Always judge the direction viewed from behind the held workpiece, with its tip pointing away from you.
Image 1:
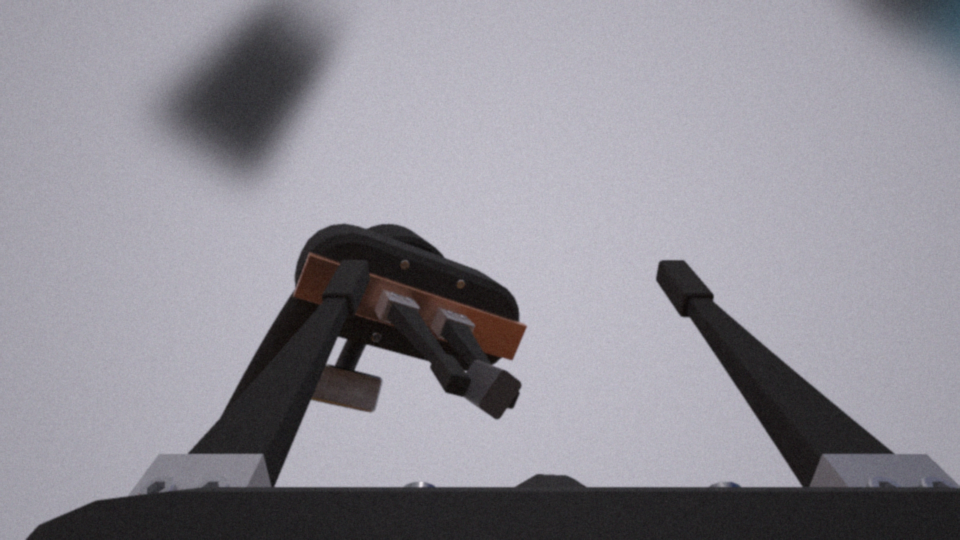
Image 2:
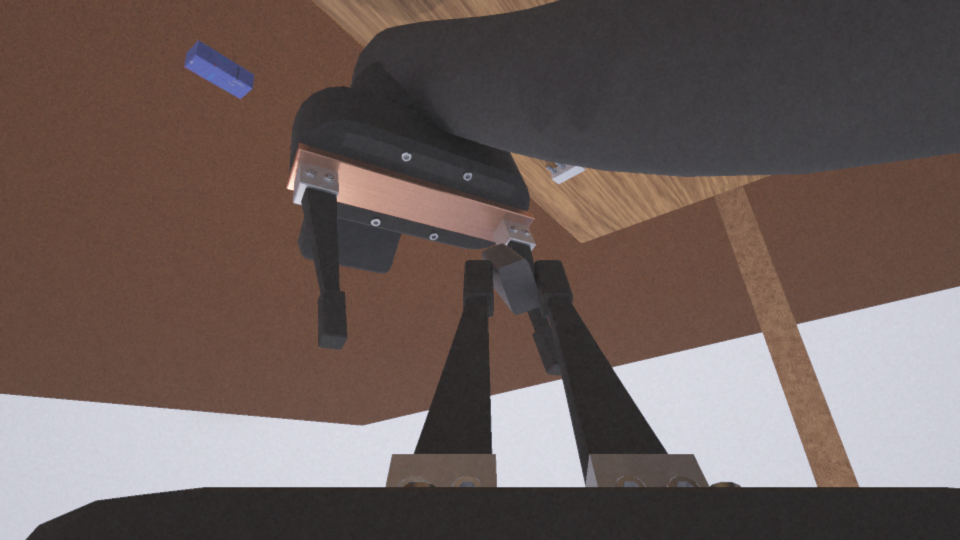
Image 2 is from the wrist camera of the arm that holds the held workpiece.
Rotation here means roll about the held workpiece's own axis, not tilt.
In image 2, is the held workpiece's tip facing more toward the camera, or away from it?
Away
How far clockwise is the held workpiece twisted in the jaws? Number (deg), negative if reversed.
-20
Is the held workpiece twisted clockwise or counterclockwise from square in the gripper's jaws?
Counterclockwise
